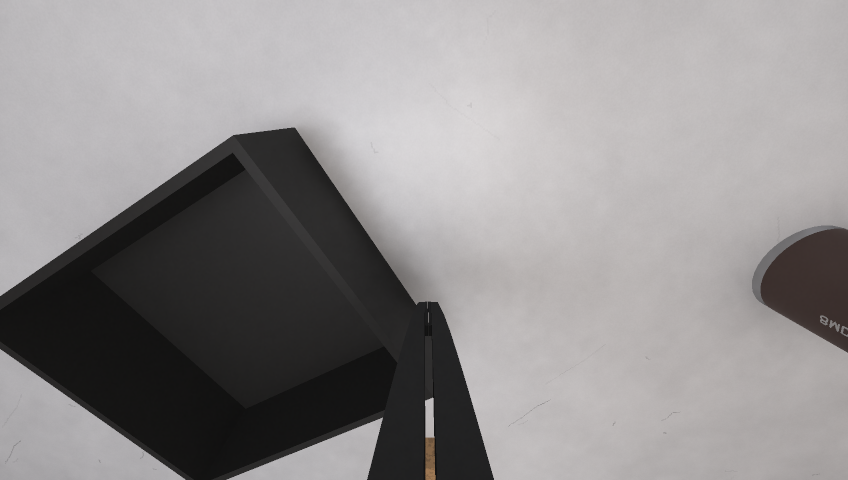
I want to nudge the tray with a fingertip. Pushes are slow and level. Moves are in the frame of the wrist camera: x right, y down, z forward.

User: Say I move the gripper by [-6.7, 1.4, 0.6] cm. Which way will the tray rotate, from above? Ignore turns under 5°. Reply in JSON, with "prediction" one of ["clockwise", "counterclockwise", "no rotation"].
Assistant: {"prediction": "no rotation"}

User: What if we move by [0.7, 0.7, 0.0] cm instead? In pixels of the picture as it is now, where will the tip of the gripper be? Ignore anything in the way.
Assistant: [443, 321]

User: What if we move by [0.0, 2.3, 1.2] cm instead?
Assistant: [427, 348]

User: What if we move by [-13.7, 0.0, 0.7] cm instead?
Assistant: [136, 302]

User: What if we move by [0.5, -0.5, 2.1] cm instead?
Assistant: [437, 287]

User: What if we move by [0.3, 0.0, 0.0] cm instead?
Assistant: [435, 306]
